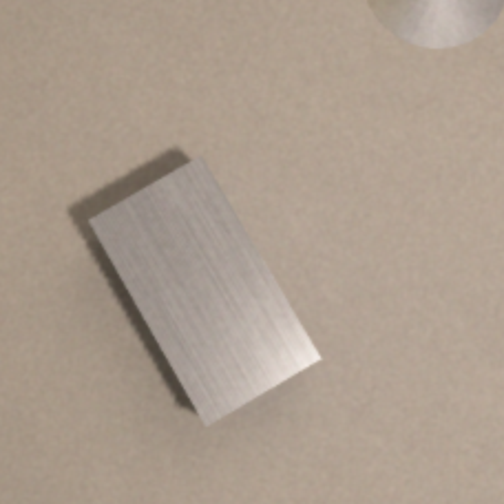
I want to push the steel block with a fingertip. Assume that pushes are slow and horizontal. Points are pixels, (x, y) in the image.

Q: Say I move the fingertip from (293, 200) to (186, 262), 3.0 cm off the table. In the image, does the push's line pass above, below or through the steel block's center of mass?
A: Above it

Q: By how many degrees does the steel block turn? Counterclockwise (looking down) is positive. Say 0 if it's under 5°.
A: 15
